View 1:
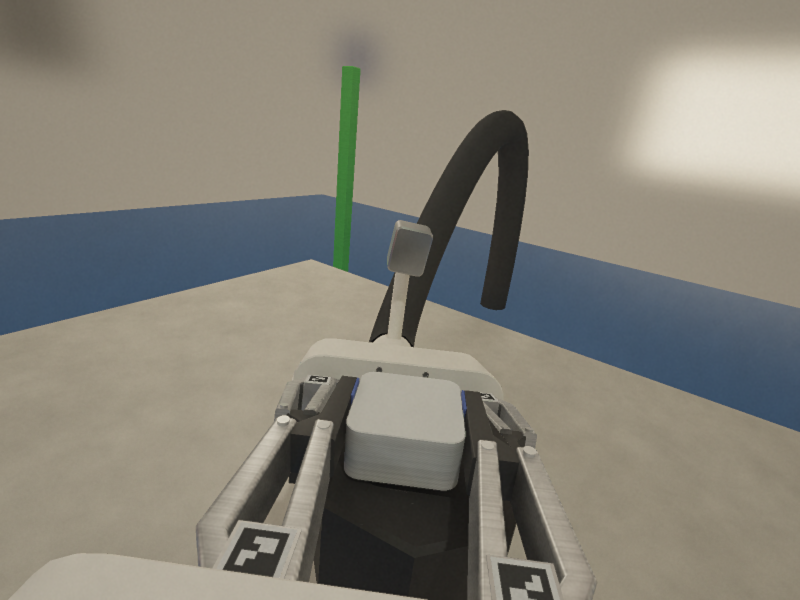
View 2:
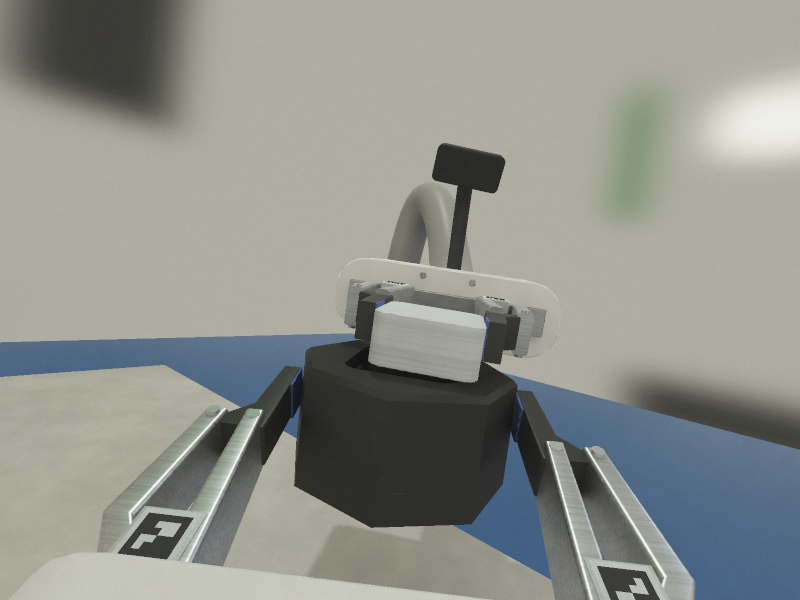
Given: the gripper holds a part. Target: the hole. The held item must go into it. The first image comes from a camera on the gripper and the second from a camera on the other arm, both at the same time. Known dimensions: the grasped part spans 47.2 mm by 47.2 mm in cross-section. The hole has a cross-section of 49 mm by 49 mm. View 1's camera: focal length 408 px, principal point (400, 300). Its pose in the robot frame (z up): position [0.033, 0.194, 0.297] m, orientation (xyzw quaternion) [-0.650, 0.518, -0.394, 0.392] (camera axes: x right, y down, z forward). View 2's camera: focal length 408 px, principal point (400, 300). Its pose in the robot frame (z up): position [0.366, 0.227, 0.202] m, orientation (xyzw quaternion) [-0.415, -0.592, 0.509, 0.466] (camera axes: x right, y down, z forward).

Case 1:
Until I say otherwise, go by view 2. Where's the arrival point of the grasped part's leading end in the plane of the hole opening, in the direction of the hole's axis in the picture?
(425, 365)

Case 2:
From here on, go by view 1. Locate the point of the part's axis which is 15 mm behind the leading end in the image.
(406, 418)

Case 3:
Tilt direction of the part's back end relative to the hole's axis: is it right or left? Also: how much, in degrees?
1 degree left

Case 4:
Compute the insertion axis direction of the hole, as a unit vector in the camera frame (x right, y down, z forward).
[-0.11, 0.93, 0.34]

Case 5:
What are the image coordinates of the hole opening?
(422, 450)

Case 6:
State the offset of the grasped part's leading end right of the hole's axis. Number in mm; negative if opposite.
-8.7

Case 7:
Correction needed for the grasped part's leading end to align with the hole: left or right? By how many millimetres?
8.7 mm right

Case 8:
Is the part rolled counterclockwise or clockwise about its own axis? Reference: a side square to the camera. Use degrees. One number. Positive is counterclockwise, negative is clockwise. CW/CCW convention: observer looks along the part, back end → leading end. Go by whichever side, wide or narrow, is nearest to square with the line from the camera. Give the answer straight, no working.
0

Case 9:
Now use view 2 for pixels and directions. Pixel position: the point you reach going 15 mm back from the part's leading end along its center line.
(430, 329)

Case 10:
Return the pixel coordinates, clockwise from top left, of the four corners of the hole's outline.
(340, 366), (368, 345), (460, 359), (458, 385)

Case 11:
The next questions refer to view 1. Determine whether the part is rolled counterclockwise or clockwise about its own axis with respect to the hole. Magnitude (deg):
0 degrees

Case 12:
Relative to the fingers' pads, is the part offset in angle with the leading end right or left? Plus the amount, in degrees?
0 degrees

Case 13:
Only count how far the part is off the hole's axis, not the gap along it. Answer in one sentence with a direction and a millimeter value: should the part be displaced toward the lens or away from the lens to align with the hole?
It should be displaced 1.5 mm away from the lens.

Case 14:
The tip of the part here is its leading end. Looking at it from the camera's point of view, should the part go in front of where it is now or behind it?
behind

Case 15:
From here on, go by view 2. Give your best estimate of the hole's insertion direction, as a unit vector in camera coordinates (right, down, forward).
[-0.12, 0.99, 0.09]

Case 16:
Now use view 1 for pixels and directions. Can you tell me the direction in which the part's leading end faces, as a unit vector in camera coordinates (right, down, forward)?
[-0.09, 0.94, 0.33]

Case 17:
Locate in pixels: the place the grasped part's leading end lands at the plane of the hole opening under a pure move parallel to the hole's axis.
(403, 449)

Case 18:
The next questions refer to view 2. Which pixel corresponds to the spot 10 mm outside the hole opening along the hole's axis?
(409, 341)

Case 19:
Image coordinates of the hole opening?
(406, 362)

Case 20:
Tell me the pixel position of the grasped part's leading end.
(425, 361)

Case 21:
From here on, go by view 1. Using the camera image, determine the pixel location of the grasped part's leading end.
(403, 446)

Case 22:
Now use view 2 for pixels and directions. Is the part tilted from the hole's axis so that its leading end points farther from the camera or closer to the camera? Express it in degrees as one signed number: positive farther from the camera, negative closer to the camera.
1
